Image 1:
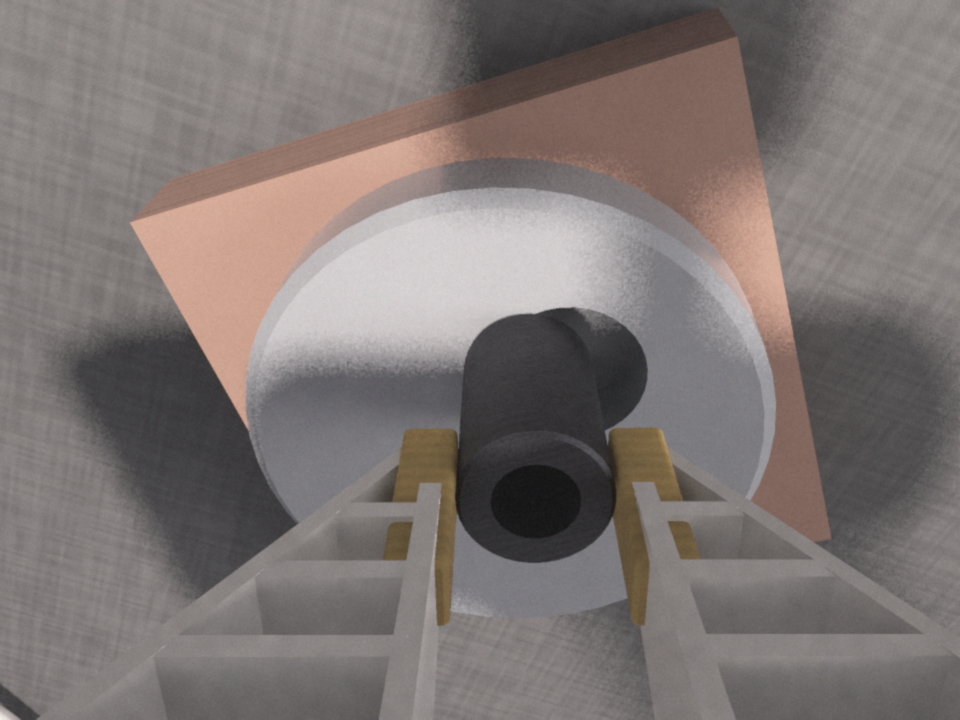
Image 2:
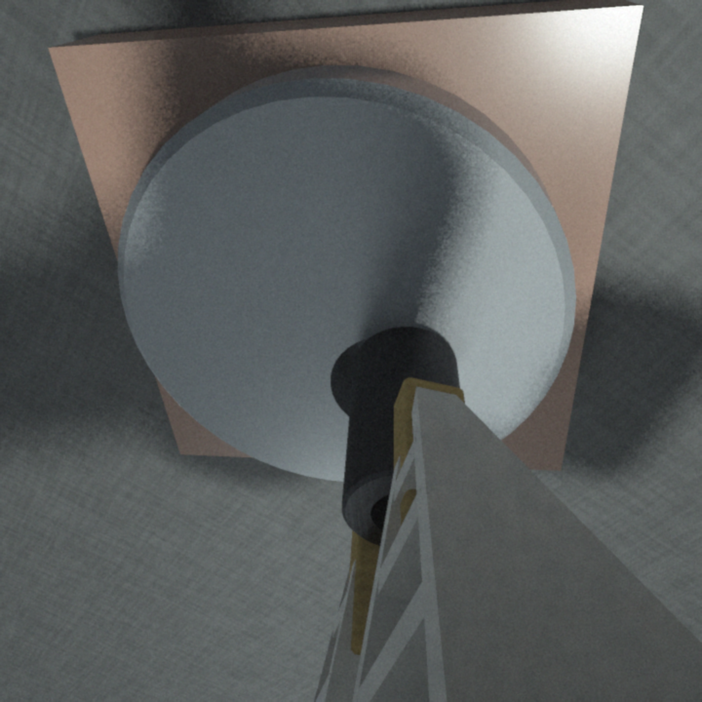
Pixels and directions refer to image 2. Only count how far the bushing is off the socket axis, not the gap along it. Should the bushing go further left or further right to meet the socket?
left
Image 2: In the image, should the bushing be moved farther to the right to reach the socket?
No
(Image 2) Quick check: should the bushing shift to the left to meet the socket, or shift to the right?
It should shift to the left.
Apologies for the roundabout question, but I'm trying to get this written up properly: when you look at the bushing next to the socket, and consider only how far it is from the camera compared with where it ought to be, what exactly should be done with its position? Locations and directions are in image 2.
Move it farther from the camera
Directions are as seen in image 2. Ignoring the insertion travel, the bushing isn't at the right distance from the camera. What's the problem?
It's too close to the camera.
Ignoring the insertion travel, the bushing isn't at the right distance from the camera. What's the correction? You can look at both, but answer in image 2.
Move it farther from the camera.
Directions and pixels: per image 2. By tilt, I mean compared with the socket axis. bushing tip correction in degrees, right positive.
4
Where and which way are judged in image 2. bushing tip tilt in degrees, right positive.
-4
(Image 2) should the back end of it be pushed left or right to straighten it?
left
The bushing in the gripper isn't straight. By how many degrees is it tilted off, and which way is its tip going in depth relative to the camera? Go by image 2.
4°, tip toward the camera
